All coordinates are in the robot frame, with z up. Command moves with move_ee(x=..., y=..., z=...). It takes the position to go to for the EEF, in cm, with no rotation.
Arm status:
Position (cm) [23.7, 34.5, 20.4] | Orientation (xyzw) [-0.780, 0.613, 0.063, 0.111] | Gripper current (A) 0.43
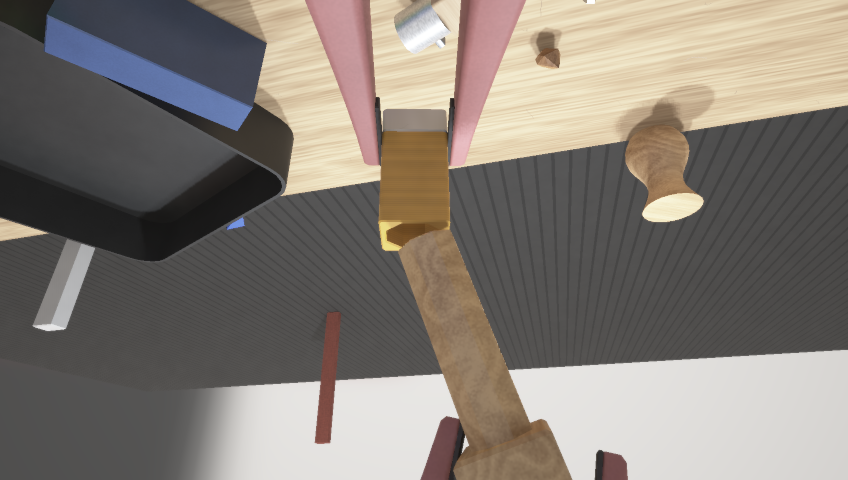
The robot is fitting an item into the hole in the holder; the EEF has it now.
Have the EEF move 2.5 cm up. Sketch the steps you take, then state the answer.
Now at [23.7, 34.5, 20.4]
Move by [0.0, 0.0, 2.5]
x: 23.7 + 0.0 = 23.7
y: 34.5 + 0.0 = 34.5
z: 20.4 + 2.5 = 22.9
Answer: move_ee(x=23.7, y=34.5, z=22.9)
